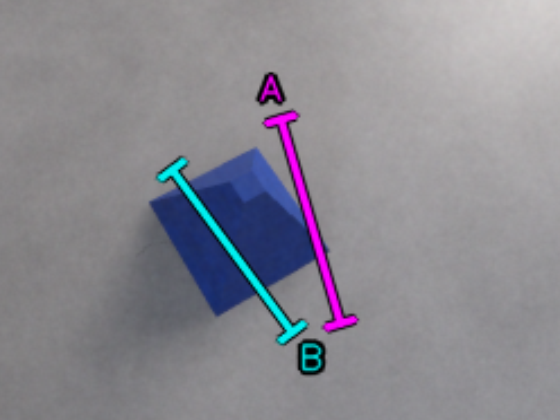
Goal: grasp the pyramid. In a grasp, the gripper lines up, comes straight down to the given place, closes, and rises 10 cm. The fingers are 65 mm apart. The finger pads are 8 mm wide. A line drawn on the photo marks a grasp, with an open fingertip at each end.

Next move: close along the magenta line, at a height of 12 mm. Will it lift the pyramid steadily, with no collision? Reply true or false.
false
